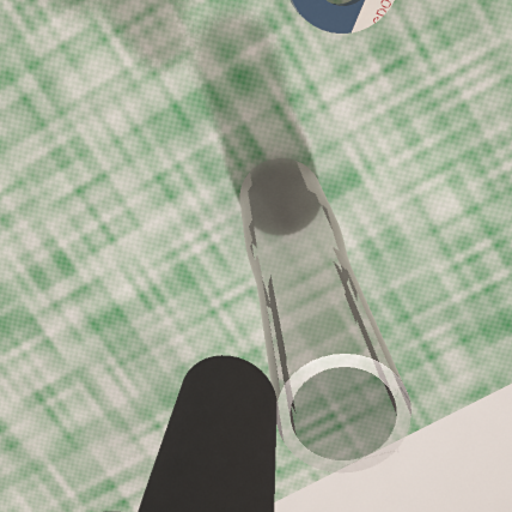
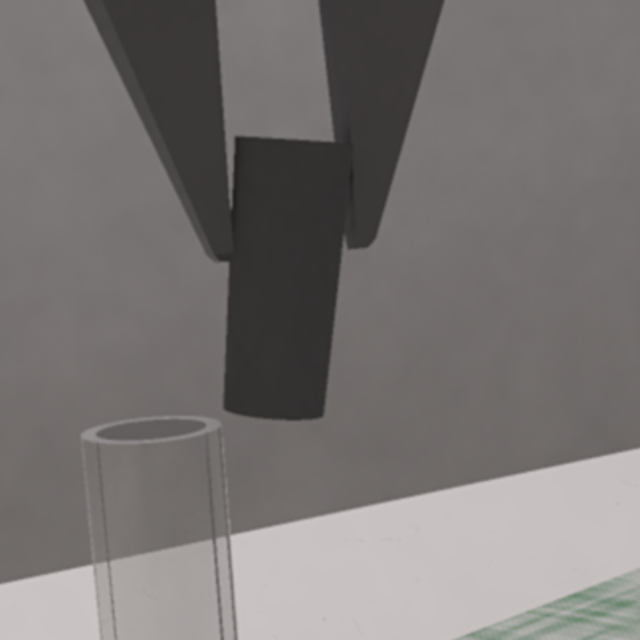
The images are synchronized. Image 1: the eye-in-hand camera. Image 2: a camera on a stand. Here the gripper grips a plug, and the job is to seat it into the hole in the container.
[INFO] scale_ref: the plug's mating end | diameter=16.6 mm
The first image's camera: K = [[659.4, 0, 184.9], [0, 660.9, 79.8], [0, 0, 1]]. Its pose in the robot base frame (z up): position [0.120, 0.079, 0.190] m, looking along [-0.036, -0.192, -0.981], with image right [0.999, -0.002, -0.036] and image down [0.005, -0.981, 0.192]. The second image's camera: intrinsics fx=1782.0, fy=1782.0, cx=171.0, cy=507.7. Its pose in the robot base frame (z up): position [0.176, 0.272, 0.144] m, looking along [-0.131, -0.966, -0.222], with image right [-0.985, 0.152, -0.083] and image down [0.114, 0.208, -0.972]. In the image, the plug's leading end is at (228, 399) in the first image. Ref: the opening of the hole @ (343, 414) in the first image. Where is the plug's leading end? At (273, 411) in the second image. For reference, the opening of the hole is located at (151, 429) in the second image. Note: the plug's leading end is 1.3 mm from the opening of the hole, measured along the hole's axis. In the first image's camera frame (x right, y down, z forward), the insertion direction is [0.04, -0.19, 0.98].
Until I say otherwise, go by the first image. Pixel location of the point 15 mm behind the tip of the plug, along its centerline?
(215, 470)

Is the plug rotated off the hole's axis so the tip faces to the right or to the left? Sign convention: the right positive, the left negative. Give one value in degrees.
+8

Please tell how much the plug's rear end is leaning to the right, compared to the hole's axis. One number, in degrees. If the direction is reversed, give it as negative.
-8

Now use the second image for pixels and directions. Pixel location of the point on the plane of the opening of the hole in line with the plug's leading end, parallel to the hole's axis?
(274, 419)

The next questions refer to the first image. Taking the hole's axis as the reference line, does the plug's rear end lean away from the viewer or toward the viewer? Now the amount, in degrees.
2 degrees toward

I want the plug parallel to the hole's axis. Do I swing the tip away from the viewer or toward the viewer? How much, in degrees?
2 degrees toward

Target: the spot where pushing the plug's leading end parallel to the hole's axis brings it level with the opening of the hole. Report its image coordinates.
(227, 394)

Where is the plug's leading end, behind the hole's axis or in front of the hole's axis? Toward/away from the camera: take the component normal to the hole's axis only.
In front

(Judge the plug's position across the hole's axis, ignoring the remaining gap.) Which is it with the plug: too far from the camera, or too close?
Too close to the camera, 6.3 mm.

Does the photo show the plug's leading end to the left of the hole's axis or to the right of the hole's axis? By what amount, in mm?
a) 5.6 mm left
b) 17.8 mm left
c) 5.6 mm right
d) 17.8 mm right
b

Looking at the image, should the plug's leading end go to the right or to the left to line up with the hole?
Right

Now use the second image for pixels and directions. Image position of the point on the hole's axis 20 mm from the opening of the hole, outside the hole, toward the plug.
(139, 299)

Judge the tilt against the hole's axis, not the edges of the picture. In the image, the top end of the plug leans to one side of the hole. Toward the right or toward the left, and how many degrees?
Toward the right, 8°

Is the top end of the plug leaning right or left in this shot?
Right.
